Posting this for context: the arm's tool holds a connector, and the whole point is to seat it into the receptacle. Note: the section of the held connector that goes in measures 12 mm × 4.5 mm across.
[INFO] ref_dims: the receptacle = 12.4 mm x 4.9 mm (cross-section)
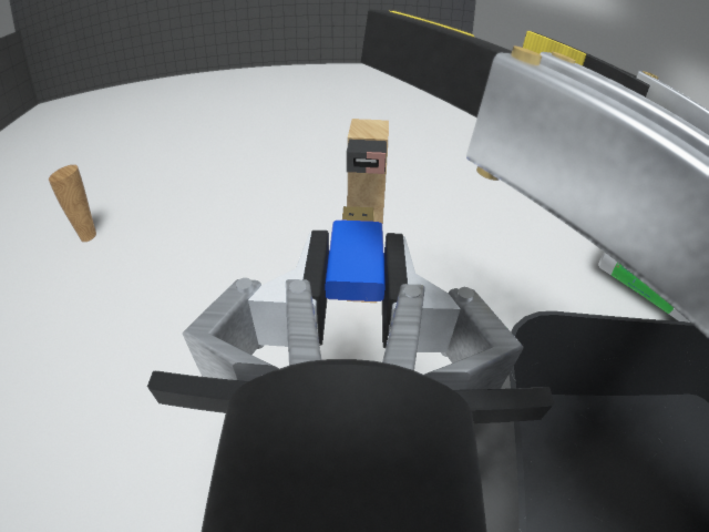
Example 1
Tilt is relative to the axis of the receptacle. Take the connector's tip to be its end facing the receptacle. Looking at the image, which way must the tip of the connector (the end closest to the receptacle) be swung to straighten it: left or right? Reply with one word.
right
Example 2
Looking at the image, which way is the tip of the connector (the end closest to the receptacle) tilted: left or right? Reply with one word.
left
